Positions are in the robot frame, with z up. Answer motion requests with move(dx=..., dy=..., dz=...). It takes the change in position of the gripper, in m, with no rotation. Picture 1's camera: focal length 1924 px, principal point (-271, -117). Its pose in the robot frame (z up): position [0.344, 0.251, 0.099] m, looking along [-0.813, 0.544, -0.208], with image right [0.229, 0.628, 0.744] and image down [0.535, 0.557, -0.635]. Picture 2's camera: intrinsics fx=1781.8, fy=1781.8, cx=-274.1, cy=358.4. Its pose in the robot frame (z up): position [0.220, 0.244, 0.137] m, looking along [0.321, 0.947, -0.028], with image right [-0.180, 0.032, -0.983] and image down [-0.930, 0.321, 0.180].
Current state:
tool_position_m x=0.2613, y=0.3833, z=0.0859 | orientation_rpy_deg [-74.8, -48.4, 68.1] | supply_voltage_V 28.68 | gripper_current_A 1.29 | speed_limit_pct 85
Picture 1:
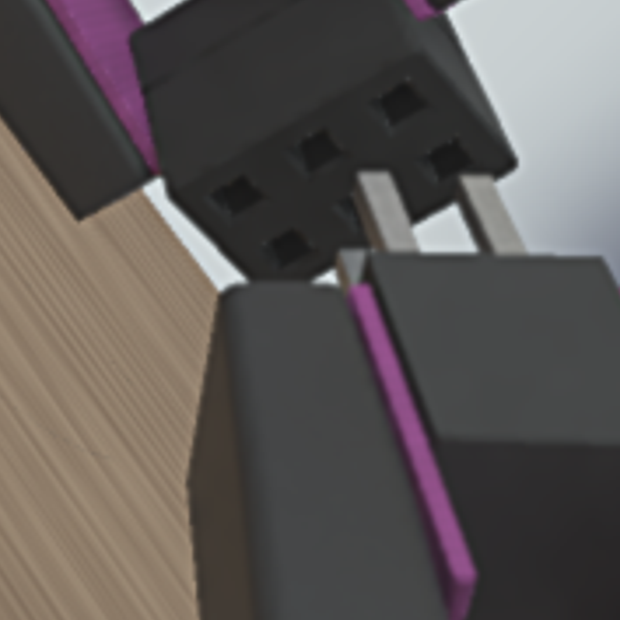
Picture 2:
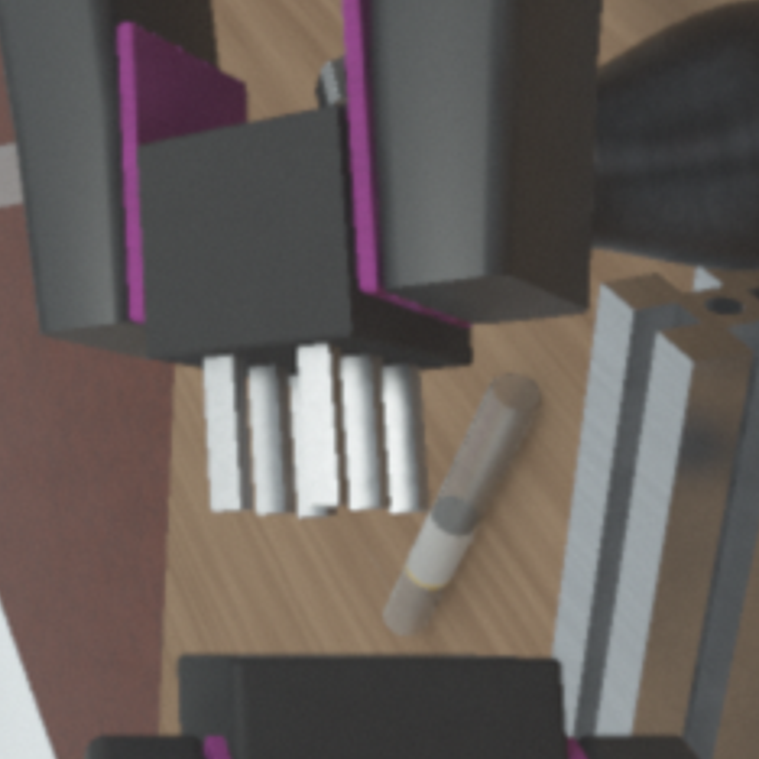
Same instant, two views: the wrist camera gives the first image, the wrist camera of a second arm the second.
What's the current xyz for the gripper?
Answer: x=0.2613, y=0.3833, z=0.0859
